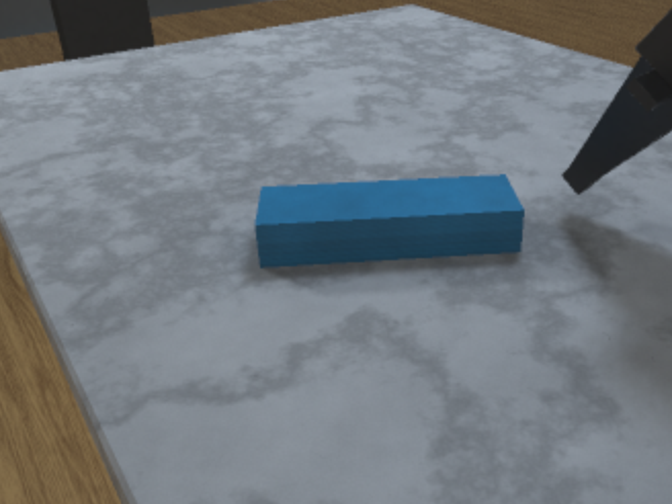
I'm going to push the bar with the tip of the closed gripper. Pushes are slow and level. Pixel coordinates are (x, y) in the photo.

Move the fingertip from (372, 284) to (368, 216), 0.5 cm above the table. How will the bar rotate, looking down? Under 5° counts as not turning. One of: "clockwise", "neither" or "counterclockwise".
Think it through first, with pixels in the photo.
In the photo, it goes mostly up.
The center of mass is at (388, 218). Projected to the push's height, it's at (389, 230).
The push's line passes left of the center of mass.
Pushing up, left of the center of mass, turns it clockwise.
Answer: clockwise
